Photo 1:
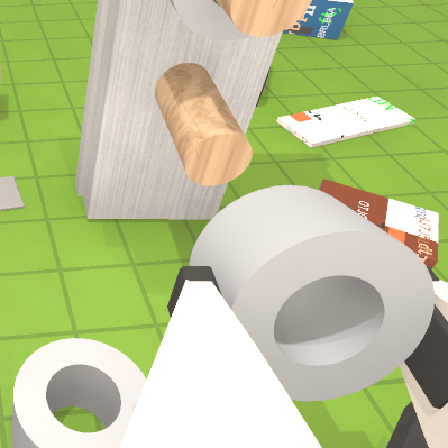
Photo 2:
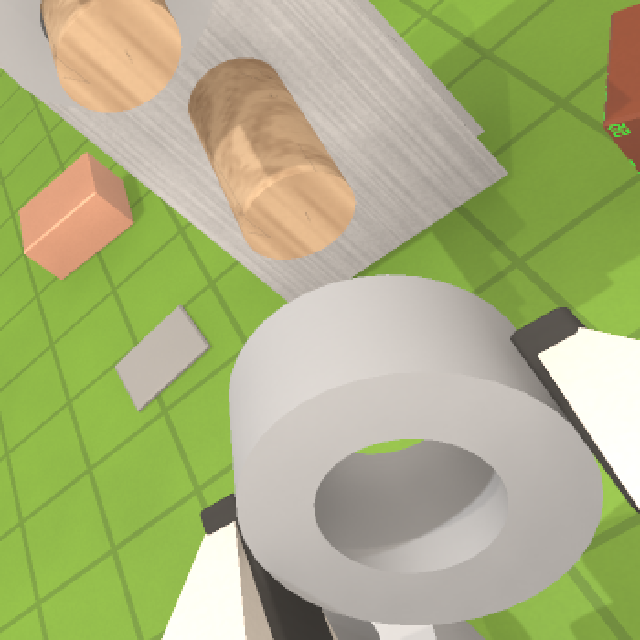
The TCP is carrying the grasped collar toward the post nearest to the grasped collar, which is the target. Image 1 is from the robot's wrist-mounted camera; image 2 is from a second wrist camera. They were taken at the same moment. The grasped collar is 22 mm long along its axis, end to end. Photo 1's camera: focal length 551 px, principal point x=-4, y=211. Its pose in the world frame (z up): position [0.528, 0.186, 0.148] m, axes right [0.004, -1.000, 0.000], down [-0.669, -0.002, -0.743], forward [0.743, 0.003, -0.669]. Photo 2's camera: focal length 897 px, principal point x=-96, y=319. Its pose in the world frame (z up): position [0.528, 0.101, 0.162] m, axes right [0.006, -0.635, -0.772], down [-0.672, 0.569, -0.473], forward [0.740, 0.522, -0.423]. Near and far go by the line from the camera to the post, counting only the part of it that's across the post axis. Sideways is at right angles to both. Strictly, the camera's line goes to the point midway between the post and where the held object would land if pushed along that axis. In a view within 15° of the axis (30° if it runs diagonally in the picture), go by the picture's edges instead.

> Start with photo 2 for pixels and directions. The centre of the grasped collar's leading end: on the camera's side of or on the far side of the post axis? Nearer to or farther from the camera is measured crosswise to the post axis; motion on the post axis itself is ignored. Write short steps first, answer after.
Photo 2: leading end at x=373, y=395, post at x=298, y=217
Photo 1: leading end at x=272, y=262, post at x=218, y=160
Let g be the gap along the axis, d the offset away from photo 2's camera, and s the offset to the right in photo 2
s ≈ -2.3 mm
In photo 2 it looks 24.6 mm out along the axis: 0.67 g + 0.75 d + 0.01 s = 24.6
In photo 1 it looks 0.6 mm across the axis (right is positive): -0.75 d + 0.66 s = 0.6
Solving: g = 39.9 mm, d = -2.8 mm
Answer: Camera's side
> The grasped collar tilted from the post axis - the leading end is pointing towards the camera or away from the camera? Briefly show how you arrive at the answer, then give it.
If it were straight, the grasped collar would be seen about 53° from end-on
It's seen about 35° from end-on
Its rear end leans 53 - 35 = 18° towards the camera, so its leading end points away from the camera
Answer: Away
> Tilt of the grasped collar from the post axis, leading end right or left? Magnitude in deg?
5° right
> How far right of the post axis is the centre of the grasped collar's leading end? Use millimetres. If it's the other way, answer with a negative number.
-2.3
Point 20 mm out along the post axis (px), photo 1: x=242, y=210
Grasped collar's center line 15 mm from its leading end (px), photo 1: x=308, y=301
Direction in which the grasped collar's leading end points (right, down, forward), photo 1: [0.01, -0.39, 0.92]
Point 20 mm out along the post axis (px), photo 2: x=342, y=298
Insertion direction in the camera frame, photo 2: [0.01, -0.67, 0.74]
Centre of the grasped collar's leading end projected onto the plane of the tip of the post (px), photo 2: x=278, y=212
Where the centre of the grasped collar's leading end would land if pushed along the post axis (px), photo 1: x=216, y=150
